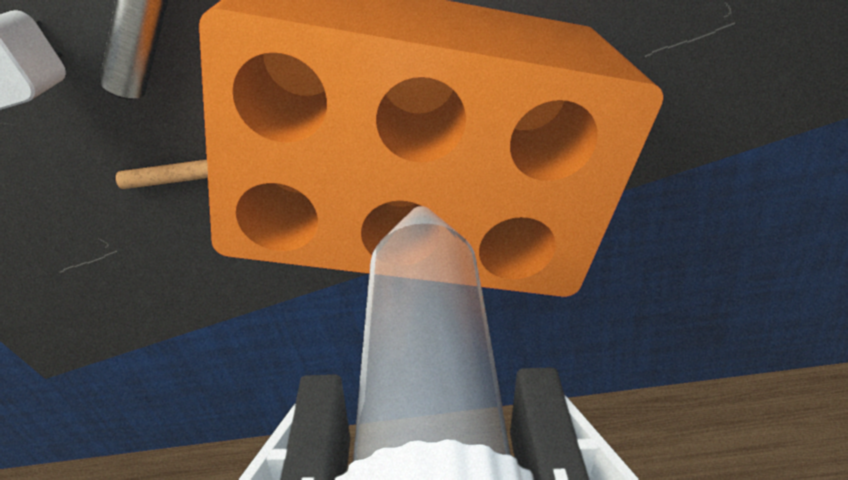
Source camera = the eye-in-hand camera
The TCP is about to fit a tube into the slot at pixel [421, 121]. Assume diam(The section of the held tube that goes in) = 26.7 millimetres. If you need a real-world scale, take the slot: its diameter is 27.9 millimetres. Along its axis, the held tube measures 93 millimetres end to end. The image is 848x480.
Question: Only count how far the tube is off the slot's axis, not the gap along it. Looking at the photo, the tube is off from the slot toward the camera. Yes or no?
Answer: No
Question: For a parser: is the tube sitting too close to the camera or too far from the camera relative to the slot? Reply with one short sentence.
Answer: It is too far from the camera.
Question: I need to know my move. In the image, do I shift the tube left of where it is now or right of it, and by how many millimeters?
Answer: Right of it, 1.3 mm
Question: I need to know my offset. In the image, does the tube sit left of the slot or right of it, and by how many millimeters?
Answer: Left of it, 1.3 mm
